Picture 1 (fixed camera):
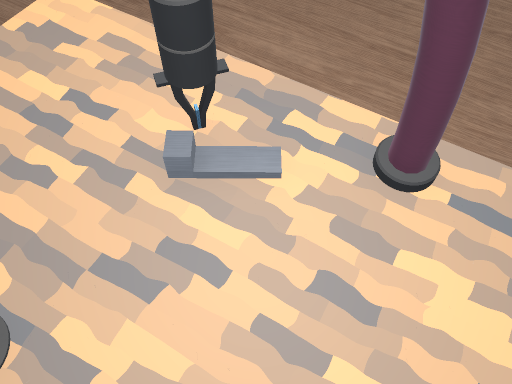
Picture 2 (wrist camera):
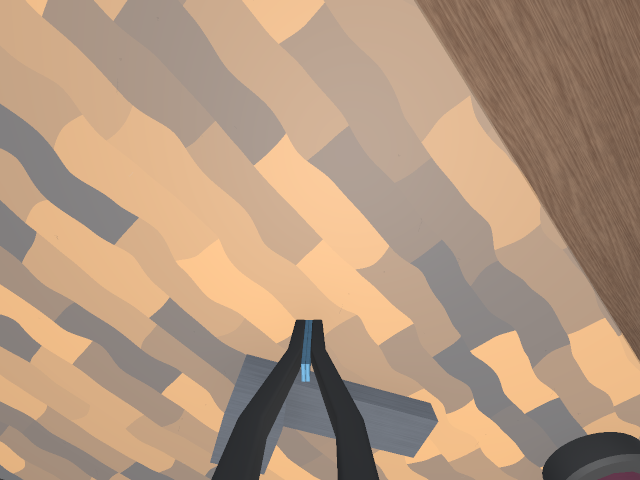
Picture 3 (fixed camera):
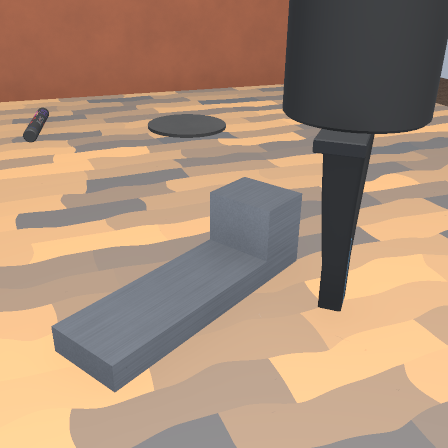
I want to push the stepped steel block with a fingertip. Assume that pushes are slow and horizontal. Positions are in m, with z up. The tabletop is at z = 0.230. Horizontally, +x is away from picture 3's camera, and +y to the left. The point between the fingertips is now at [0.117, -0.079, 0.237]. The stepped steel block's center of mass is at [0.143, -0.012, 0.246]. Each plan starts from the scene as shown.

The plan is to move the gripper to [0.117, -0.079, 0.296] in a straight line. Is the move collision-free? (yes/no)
yes

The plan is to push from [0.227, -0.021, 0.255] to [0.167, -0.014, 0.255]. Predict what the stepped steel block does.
It slides, and turns clockwise by about 10° (seen from above).

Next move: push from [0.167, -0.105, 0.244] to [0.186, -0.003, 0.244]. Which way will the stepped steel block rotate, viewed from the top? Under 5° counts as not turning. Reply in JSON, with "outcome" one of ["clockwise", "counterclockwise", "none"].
{"outcome": "counterclockwise"}
